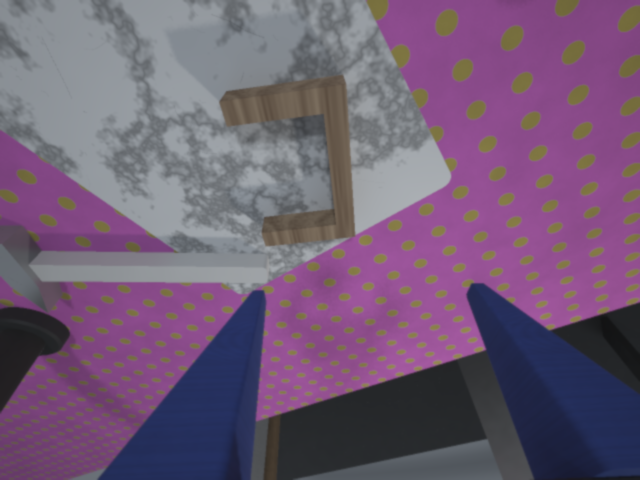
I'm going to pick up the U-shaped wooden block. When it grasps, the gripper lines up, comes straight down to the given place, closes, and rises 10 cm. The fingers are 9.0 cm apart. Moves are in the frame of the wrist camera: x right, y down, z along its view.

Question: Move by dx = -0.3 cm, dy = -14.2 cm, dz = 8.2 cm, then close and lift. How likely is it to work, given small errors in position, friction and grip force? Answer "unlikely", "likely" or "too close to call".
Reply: unlikely

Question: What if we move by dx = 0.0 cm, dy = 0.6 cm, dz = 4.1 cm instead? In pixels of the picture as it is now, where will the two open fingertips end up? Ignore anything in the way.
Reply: (278, 293) and (433, 288)

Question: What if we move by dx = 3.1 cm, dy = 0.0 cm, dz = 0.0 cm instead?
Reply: (334, 295) and (537, 288)

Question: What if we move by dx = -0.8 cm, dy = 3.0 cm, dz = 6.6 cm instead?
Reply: (271, 322) and (408, 318)

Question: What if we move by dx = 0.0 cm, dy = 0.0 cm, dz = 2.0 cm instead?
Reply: (272, 288) and (449, 282)

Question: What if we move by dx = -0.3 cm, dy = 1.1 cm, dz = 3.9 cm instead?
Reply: (271, 302) and (430, 296)

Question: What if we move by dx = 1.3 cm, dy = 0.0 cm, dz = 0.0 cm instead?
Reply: (293, 295) and (496, 288)

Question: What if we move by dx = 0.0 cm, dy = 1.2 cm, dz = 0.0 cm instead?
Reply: (265, 322) and (468, 315)

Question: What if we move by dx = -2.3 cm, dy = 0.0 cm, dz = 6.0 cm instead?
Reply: (245, 278) and (387, 273)
